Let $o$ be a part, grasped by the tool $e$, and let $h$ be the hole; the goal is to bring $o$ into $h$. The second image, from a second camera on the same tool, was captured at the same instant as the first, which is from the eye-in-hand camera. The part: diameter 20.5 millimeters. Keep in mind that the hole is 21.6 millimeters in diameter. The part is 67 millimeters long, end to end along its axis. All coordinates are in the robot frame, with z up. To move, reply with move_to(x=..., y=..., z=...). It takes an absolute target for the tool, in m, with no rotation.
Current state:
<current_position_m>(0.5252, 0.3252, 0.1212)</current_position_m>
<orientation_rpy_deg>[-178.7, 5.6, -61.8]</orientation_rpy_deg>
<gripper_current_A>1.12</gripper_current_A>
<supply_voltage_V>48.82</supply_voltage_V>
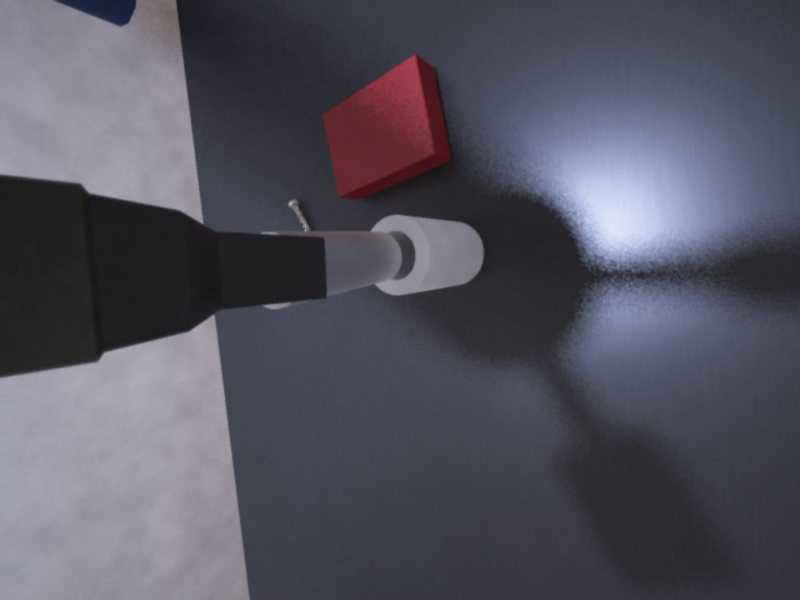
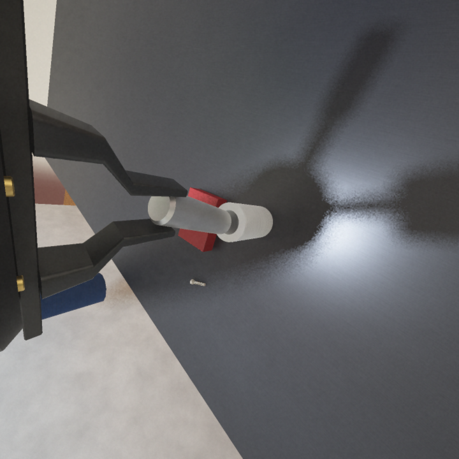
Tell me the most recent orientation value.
[-178.7, 5.6, -61.8]

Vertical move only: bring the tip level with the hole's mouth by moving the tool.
move_to(x=0.5252, y=0.3252, z=0.1111)
